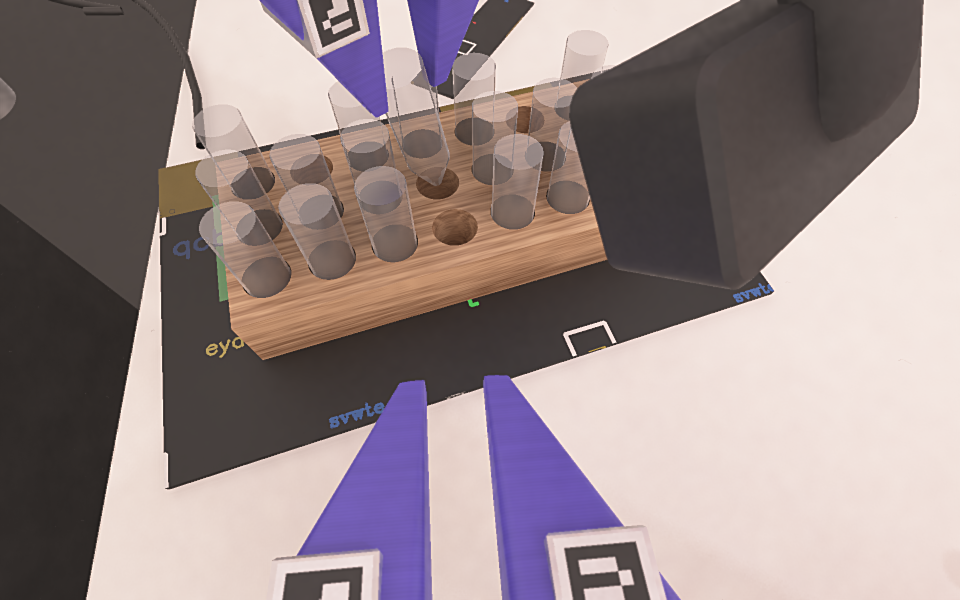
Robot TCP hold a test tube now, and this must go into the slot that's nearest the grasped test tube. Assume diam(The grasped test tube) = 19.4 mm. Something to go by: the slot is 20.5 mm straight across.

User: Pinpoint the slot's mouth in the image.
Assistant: x=437, y=182

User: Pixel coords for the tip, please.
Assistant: x=436, y=181

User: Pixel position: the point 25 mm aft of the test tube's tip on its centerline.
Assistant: x=424, y=146

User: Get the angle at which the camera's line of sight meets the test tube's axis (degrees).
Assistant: 38.1 degrees

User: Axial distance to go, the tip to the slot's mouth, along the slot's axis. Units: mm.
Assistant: 0.6 mm

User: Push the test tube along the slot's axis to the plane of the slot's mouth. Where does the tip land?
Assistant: x=436, y=182

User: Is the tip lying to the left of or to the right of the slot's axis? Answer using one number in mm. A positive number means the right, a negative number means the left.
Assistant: -0.5

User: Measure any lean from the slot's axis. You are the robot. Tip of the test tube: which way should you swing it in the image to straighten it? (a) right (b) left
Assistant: b

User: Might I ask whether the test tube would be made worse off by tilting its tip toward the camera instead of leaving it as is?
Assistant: No

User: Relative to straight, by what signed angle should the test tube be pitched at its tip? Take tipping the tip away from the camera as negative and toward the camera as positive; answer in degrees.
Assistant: +6.0°

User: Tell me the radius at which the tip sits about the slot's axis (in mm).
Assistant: 0.5 mm
